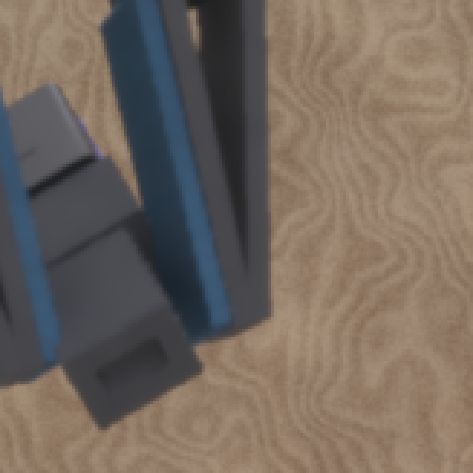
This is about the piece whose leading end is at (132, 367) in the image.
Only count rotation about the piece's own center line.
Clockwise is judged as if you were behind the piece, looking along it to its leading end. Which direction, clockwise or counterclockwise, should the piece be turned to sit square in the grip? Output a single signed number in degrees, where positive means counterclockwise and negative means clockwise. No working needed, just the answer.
22
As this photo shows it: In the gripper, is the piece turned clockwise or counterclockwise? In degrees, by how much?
22° counterclockwise
